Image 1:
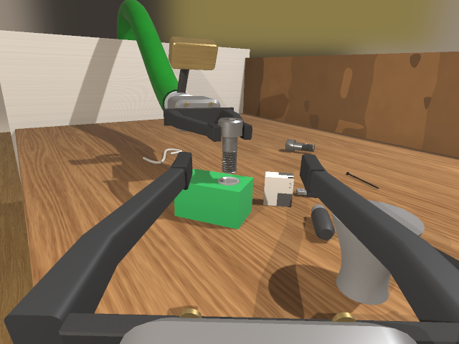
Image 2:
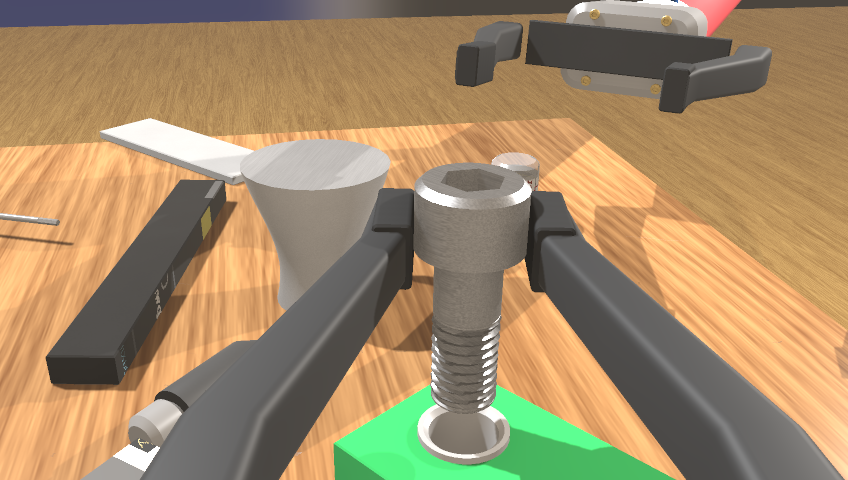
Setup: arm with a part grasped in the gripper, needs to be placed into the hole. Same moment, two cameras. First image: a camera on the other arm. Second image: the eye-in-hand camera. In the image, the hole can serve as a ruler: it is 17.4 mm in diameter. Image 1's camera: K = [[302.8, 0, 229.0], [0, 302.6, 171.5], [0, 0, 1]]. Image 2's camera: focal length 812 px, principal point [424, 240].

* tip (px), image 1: [229, 171]
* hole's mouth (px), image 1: [228, 180]
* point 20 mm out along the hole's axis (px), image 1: [229, 162]
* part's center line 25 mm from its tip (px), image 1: [229, 148]
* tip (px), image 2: [462, 395]
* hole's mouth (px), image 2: [463, 427]
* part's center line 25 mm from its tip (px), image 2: [467, 304]
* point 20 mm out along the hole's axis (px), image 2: [466, 358]
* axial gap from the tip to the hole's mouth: 10 mm
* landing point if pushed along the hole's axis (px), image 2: [461, 428]
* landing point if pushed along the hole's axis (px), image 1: [229, 179]
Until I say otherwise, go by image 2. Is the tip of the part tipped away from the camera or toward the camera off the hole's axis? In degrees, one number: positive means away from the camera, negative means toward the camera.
0
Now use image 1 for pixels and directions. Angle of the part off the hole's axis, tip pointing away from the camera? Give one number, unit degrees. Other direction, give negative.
0
